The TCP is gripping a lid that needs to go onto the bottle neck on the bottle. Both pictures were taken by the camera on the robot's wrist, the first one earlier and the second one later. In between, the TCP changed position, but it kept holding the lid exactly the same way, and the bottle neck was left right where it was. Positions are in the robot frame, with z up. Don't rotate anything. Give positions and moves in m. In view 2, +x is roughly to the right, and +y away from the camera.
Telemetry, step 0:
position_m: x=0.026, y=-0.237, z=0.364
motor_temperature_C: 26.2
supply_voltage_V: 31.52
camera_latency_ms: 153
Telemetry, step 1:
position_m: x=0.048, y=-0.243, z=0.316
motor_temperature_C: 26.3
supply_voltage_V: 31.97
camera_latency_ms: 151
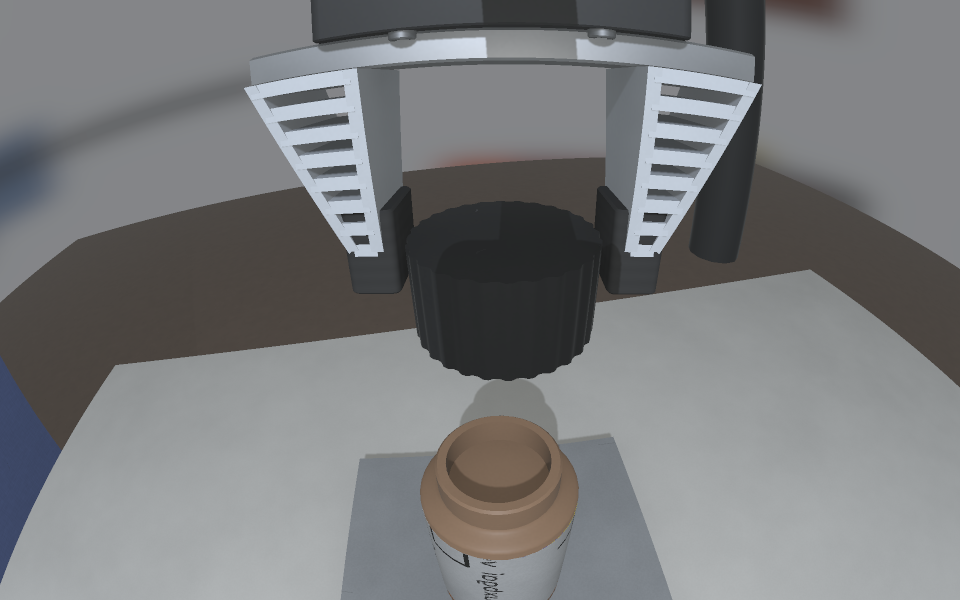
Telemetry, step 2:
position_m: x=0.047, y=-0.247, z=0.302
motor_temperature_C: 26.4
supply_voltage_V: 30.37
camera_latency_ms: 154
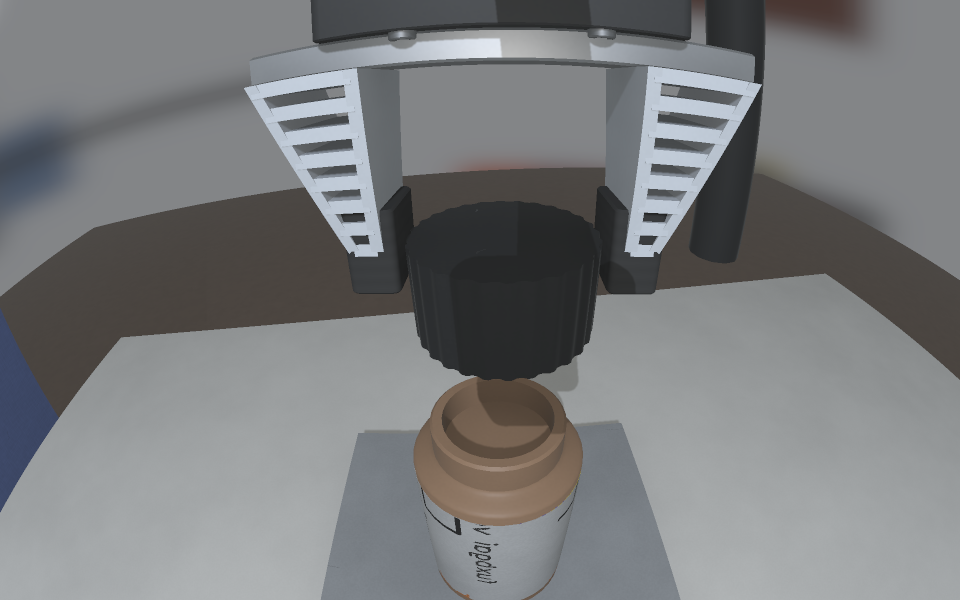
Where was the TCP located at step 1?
x=0.048, y=-0.243, z=0.316

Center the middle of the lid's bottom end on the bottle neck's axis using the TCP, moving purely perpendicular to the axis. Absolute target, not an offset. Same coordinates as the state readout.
x=0.045, y=-0.255, z=0.302

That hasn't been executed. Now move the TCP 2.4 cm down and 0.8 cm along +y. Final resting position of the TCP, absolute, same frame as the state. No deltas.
x=0.047, y=-0.239, z=0.278

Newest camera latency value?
154 ms
